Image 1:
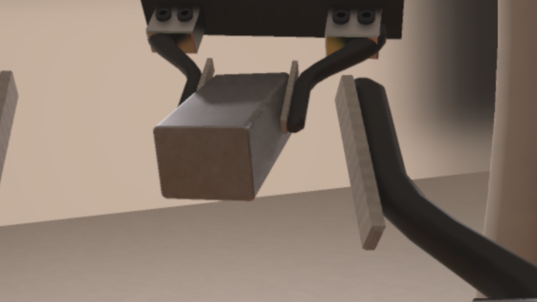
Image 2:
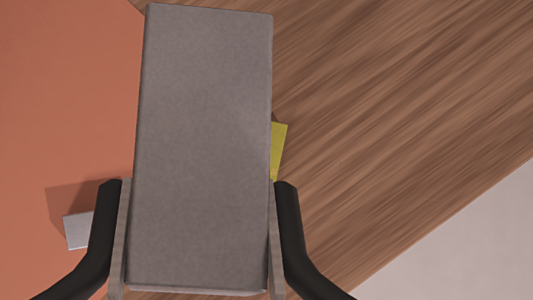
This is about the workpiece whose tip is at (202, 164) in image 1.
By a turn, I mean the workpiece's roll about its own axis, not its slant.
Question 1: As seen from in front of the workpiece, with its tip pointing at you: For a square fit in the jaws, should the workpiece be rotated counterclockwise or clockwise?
Clockwise

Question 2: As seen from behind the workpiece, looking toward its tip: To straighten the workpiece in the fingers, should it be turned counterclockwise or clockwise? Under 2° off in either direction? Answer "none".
Counterclockwise

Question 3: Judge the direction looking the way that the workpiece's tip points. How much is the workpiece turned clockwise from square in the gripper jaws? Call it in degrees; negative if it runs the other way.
5

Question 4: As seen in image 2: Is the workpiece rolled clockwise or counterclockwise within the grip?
Clockwise
